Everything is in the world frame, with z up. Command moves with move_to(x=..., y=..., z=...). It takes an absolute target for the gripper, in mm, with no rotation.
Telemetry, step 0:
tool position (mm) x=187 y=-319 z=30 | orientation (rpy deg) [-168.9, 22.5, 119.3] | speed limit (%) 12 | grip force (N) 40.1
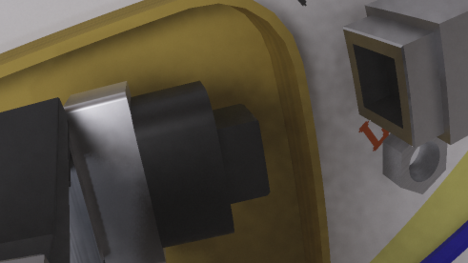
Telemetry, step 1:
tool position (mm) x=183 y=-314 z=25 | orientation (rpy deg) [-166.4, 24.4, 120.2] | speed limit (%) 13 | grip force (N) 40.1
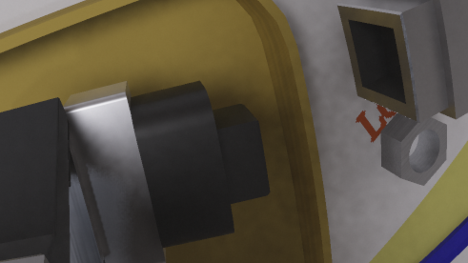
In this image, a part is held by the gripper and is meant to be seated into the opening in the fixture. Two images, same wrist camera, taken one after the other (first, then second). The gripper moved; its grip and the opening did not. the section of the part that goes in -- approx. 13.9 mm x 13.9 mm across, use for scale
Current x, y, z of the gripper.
x=183 y=-314 z=25

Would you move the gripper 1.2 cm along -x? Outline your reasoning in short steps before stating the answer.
Now at x=183 y=-314 z=25
Move by x=-12 y=0 z=0
x: 183 - 12 = 171
y: -314 + 0 = -314
z: 25 + 0 = 25
=> move_to(x=171, y=-314, z=25)
